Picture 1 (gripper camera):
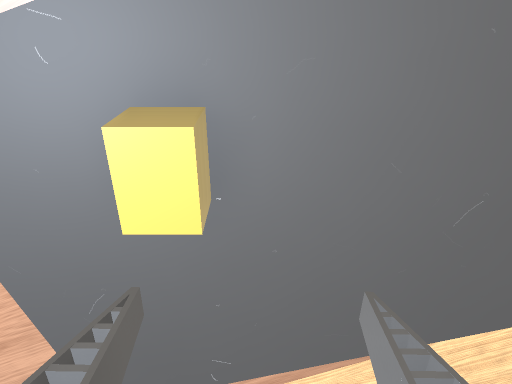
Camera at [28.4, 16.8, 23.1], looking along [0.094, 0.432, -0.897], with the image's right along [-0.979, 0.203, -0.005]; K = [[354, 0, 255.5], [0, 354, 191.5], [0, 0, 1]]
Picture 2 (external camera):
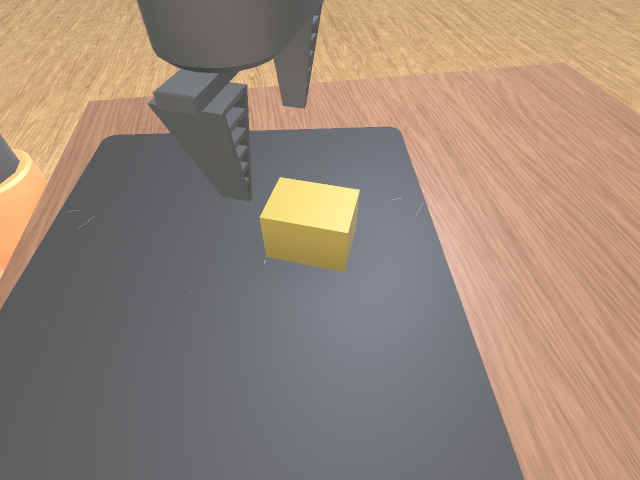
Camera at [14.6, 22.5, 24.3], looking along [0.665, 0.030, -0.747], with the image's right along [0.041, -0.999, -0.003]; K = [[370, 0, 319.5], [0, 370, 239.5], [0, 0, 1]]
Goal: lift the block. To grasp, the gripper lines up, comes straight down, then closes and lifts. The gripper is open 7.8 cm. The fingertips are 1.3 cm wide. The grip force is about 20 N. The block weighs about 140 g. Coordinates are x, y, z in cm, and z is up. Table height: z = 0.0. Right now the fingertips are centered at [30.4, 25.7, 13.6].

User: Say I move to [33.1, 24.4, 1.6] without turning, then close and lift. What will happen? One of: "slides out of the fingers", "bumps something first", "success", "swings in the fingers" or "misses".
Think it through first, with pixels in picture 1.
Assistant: Open fingertips: [149, 159] and [269, 162]
Their height above the table: 1.6 cm
Way in: a finger hits the block at [128, 168].
Answer: bumps something first
